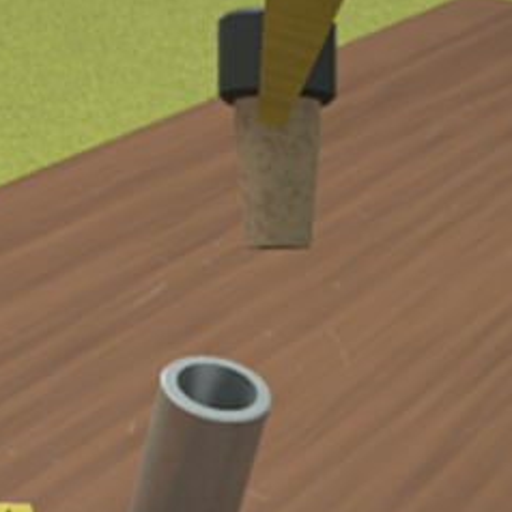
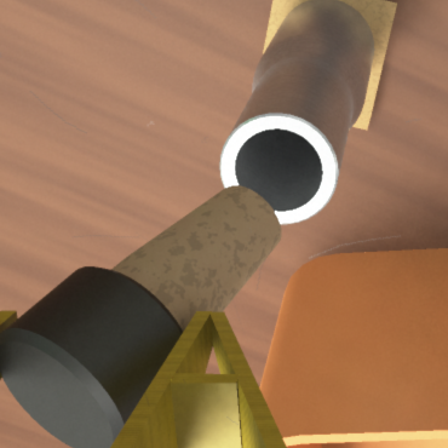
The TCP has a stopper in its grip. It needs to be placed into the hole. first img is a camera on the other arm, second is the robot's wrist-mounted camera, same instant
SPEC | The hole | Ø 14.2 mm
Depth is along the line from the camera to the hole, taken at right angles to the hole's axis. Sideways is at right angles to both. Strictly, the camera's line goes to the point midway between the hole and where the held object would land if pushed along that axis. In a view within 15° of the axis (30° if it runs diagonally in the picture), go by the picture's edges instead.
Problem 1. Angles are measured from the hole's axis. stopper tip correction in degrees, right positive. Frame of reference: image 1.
-16
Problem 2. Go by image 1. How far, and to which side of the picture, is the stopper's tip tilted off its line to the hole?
16° to the right
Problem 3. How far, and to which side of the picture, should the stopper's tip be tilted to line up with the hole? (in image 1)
16° to the left
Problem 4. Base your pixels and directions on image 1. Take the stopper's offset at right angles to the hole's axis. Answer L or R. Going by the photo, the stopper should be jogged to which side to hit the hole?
L
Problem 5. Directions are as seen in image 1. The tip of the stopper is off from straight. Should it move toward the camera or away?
away
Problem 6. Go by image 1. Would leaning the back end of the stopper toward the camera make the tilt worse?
No
